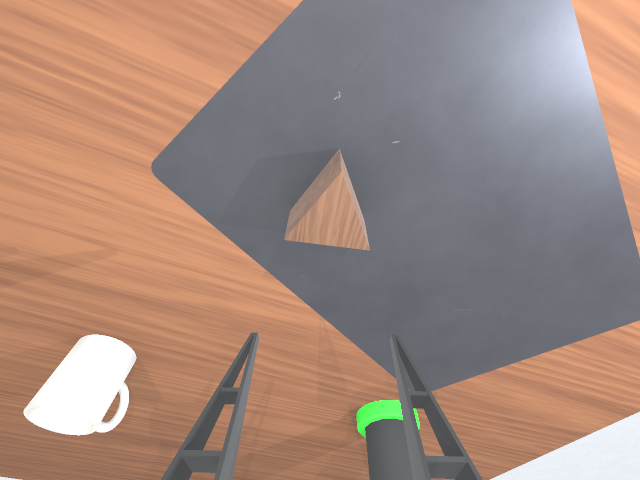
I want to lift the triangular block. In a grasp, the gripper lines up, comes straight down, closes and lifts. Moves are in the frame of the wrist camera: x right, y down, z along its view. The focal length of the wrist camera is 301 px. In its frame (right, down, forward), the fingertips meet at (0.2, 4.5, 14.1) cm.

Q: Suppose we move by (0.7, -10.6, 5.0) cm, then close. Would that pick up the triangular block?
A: No.

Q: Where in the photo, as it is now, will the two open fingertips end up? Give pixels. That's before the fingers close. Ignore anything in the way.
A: (285, 144) and (383, 145)

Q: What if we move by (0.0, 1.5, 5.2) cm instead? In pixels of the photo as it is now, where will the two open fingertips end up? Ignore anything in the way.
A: (274, 332) and (371, 334)

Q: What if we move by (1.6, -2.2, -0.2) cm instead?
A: (290, 289) and (425, 291)
